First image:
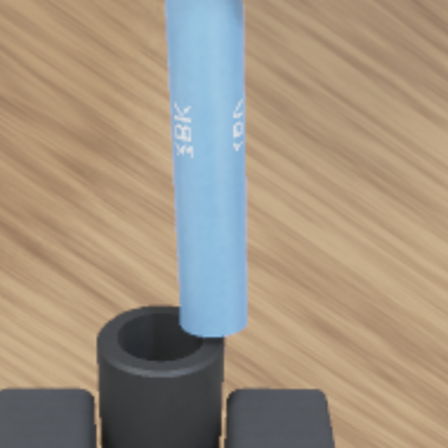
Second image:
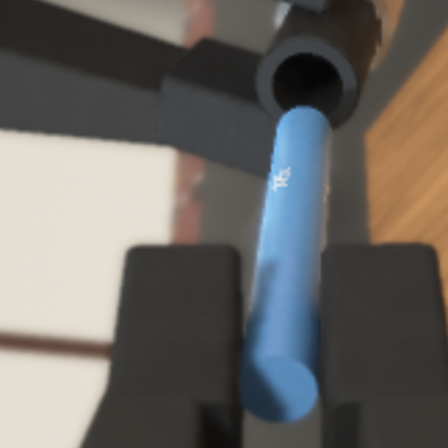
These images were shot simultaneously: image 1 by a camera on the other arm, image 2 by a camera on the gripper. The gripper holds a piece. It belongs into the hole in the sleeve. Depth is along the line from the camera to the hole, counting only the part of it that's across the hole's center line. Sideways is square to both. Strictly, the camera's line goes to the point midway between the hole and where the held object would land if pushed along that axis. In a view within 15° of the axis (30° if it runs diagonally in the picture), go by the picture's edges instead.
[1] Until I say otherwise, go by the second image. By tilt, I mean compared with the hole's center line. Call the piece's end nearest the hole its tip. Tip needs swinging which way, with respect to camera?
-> Toward the camera.
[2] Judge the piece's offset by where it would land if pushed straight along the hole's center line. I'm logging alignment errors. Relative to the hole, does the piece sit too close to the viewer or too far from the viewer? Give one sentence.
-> It sits too far from the viewer.
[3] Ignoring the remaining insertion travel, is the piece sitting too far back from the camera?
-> Yes.
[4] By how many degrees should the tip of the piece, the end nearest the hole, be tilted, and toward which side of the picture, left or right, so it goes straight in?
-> 6° to the right
